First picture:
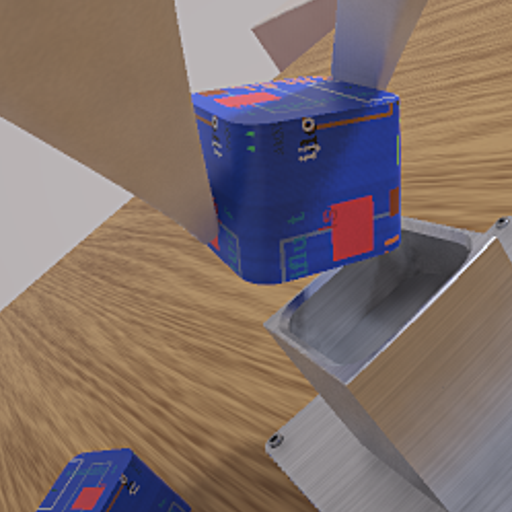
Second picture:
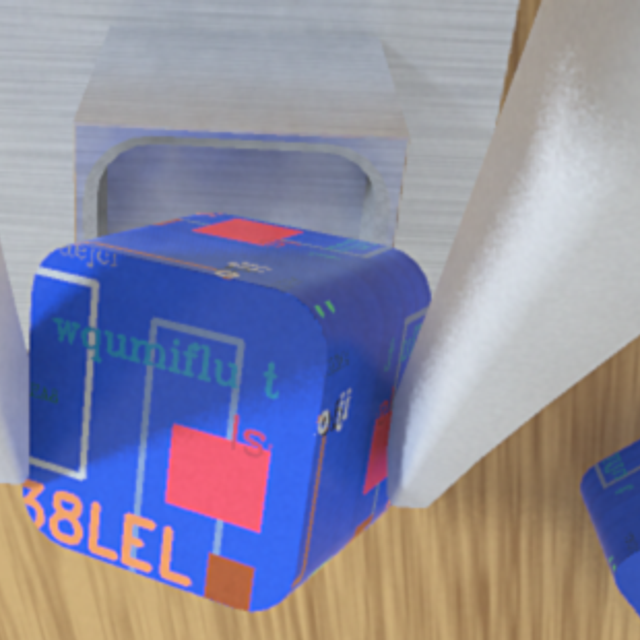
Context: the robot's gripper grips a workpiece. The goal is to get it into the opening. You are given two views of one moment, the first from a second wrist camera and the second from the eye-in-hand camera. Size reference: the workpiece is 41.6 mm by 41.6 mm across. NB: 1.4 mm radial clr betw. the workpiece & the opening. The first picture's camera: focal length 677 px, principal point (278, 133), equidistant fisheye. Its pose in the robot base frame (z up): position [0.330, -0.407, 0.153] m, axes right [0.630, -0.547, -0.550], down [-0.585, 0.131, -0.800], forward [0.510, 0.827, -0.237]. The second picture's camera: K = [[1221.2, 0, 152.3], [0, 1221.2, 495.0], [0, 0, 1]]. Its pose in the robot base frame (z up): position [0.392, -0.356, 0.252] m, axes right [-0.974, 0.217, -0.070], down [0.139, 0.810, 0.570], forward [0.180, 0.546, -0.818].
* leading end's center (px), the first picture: (295, 237)
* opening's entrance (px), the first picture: (370, 285)
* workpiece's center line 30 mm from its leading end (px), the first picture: (289, 119)
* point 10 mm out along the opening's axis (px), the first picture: (350, 257)
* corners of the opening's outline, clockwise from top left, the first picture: (275, 319), (385, 220), (478, 242), (348, 369)
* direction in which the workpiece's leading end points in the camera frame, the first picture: [0.06, 0.97, 0.25]
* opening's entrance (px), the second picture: (230, 285)
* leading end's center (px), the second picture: (282, 368)
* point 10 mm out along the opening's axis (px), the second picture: (229, 312)
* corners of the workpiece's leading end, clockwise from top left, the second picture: (174, 203), (441, 255), (390, 534), (150, 460)
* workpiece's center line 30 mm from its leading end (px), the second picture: (181, 418)
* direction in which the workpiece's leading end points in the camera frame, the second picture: [0.52, -0.30, 0.80]
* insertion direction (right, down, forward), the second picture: [0.07, -0.57, 0.82]
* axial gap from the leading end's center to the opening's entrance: 23.6 mm
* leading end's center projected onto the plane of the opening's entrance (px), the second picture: (279, 298)
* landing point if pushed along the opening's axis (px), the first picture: (344, 304)
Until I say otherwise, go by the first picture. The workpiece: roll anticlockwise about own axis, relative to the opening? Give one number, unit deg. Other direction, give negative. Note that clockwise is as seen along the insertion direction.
0
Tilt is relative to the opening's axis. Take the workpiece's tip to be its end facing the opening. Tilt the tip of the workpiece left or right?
Right
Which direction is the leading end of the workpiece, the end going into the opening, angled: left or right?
left
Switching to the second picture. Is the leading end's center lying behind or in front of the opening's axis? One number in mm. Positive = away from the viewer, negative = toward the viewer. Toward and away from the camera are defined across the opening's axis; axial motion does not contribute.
2.5
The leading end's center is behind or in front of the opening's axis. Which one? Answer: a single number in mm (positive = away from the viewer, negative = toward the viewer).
2.5
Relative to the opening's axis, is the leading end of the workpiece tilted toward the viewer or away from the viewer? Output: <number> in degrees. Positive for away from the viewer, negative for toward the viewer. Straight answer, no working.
15
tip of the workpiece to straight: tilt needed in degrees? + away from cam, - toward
-15°
